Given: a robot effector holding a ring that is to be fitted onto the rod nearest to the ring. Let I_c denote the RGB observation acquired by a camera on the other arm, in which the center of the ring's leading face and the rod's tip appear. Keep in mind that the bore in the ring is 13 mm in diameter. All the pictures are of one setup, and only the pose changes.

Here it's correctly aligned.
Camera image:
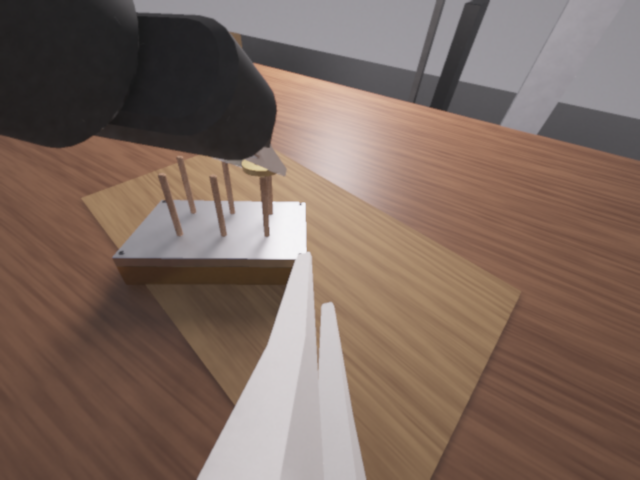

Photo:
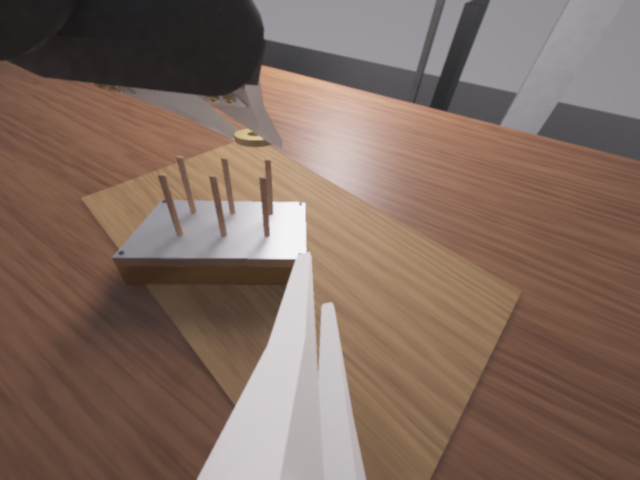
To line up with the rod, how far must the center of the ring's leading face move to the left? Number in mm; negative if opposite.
-2.8
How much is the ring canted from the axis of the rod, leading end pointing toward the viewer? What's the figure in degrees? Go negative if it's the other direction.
0
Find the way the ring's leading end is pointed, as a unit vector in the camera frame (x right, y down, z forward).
[-0.04, 0.80, 0.60]

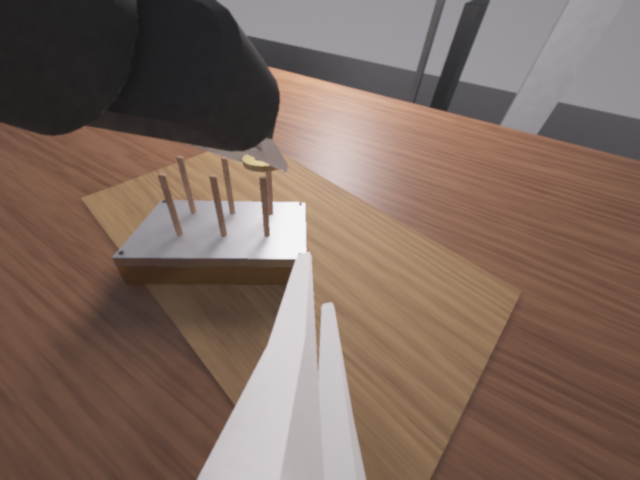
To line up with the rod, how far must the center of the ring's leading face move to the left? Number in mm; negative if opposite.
1.1
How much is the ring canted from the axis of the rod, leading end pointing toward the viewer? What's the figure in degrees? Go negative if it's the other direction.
0
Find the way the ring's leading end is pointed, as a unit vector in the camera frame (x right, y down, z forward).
[-0.04, 0.80, 0.60]

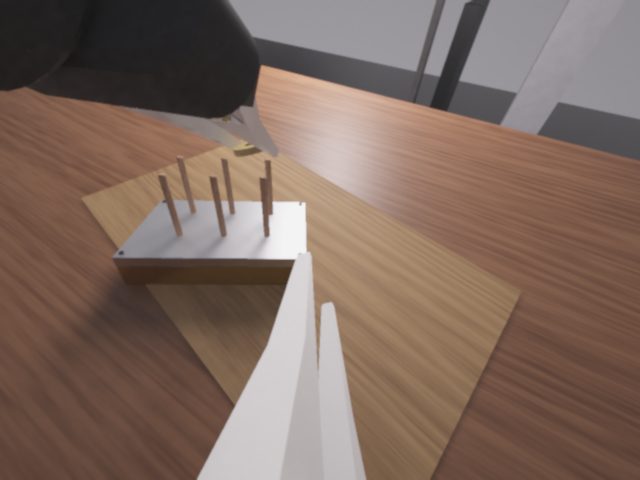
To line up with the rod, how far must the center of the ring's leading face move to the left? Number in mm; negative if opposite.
-5.0
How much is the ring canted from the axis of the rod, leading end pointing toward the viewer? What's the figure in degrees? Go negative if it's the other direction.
8
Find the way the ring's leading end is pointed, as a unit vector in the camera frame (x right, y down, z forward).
[0.20, 0.83, 0.52]

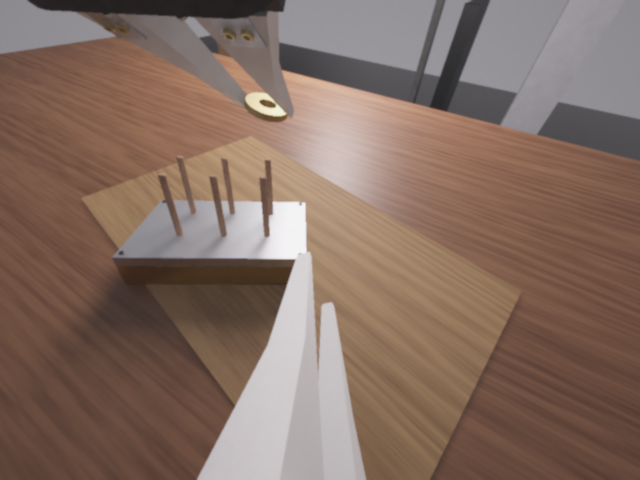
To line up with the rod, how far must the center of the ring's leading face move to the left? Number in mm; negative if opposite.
6.5
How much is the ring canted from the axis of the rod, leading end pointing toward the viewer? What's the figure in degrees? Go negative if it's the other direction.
-15
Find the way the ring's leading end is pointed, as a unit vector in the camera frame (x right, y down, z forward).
[-0.30, 0.62, 0.73]

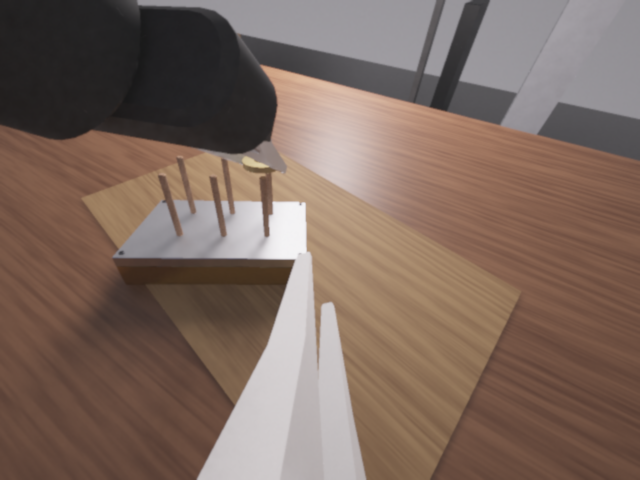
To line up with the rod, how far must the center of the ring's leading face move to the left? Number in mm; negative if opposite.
0.5
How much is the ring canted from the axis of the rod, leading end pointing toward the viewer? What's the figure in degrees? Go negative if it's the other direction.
0
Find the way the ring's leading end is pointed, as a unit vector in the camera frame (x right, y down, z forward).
[-0.05, 0.80, 0.60]

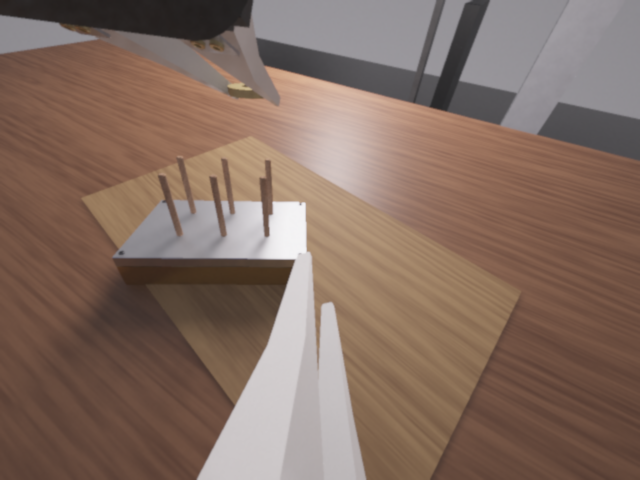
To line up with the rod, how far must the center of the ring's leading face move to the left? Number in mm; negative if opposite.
-3.2
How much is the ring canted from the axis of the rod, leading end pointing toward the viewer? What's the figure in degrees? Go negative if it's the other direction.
0
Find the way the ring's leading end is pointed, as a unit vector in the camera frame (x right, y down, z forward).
[-0.05, 0.80, 0.60]

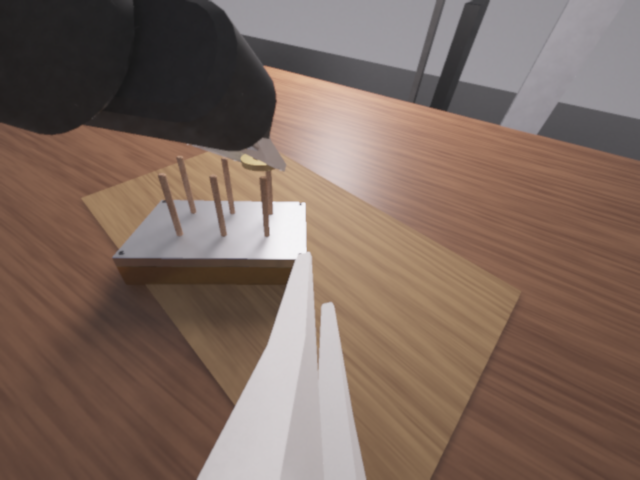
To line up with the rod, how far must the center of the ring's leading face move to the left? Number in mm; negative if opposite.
-0.3
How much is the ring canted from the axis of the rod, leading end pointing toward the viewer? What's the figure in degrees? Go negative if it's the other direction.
0
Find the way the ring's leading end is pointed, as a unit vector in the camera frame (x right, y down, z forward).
[-0.04, 0.80, 0.60]
